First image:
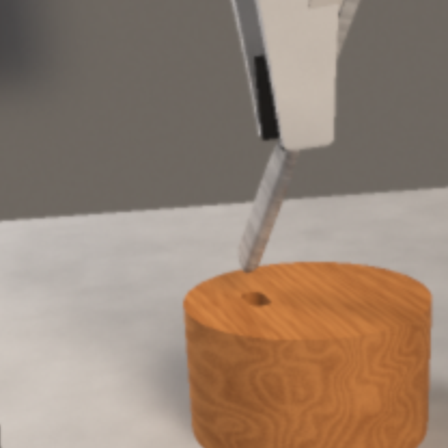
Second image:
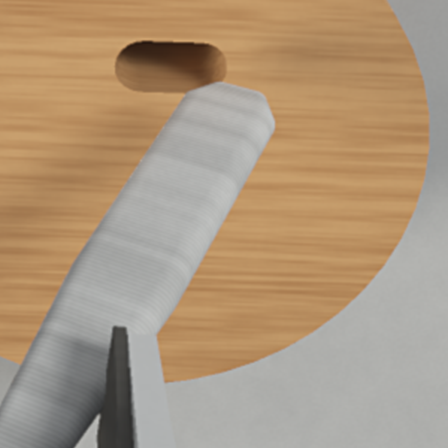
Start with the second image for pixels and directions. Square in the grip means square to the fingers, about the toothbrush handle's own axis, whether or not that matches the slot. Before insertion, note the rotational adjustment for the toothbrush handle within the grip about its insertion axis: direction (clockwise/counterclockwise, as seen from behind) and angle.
Clockwise, 9°
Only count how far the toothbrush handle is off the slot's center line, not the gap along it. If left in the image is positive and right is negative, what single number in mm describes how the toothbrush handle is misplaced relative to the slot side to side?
-8 mm
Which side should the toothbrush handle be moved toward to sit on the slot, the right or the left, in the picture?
left
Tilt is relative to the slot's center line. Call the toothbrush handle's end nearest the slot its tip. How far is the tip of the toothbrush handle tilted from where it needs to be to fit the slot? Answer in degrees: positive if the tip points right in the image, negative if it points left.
+28°
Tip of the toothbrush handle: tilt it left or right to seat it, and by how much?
Left by 28°
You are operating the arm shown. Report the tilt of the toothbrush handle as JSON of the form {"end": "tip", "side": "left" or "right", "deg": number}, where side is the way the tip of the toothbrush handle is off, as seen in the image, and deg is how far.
{"end": "tip", "side": "right", "deg": 28}
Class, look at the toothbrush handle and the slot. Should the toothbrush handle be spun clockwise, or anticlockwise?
clockwise
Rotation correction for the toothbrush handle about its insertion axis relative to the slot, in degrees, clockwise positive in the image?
+2
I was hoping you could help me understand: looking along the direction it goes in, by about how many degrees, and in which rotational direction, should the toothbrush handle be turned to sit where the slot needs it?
2° clockwise
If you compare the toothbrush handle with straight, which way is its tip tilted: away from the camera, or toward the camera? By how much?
Toward the camera, 5 degrees
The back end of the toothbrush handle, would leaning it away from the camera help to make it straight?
No
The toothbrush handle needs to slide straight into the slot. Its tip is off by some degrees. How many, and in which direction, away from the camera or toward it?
5 degrees, toward the camera.
